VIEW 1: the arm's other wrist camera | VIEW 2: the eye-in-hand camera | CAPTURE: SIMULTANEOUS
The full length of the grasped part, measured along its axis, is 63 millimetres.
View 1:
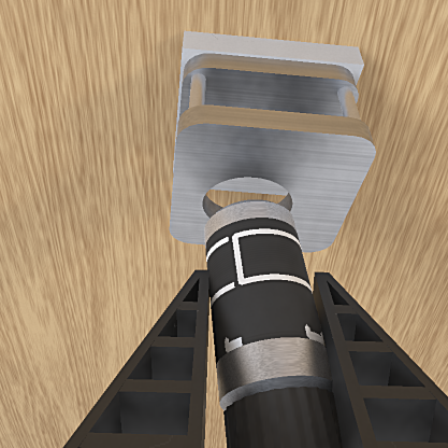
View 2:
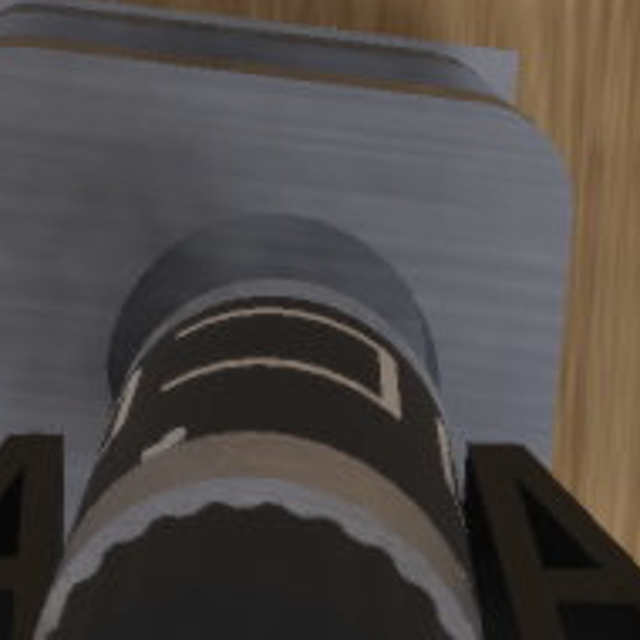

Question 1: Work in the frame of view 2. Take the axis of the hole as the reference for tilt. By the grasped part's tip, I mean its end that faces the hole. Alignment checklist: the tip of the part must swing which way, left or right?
left
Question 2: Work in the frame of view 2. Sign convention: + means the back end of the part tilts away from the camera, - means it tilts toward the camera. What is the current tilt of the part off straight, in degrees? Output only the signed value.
-1.9
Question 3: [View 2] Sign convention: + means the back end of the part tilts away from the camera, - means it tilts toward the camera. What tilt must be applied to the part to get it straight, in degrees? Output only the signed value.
+1.9
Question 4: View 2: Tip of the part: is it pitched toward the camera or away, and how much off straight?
Away, 1.9°
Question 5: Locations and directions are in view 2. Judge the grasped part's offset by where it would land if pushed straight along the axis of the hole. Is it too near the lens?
No
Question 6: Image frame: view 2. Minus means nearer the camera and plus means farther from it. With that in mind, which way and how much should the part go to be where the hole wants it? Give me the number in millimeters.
-2.4 mm
